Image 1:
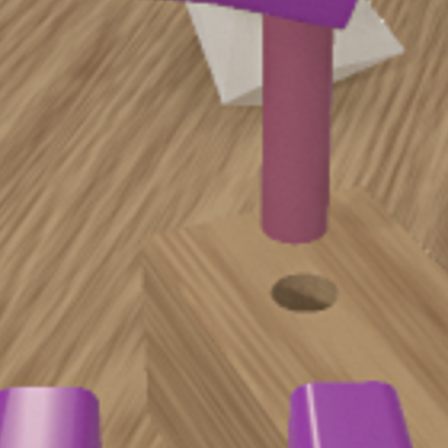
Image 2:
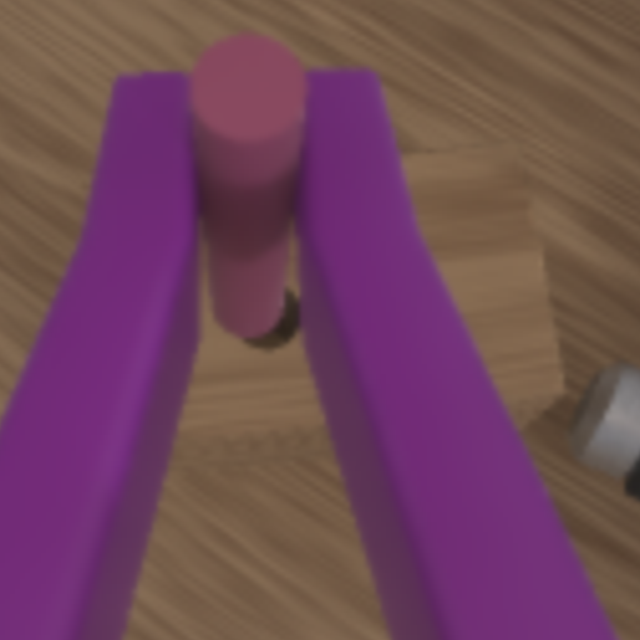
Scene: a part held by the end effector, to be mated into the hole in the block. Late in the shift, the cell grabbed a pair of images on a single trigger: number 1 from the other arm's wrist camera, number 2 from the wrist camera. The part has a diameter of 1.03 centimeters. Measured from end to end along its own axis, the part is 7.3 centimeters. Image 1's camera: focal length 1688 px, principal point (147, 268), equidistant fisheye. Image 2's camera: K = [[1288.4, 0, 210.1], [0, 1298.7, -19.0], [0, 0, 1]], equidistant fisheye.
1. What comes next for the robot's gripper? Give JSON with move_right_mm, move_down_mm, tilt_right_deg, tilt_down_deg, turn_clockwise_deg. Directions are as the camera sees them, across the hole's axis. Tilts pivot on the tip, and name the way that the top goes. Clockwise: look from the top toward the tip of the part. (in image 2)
{"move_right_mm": 3.0, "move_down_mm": -0.8, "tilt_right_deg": 0, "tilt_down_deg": 0, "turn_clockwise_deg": 0}
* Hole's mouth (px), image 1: (304, 292)
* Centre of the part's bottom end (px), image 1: (294, 225)
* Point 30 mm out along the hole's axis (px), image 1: (308, 124)
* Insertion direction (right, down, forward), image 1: [0.03, 0.83, 0.56]
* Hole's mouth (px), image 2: (266, 315)
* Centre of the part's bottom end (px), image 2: (247, 302)
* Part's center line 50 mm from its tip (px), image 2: (247, 179)
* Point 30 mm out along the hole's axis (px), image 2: (270, 257)
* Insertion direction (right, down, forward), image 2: [0.02, 0.48, 0.87]
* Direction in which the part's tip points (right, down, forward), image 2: [0.02, 0.48, 0.87]
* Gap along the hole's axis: 11 mm
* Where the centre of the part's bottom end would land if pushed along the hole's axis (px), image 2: (246, 320)
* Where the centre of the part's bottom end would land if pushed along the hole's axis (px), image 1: (293, 283)
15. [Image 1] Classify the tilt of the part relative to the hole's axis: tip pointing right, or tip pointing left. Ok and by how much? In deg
0°
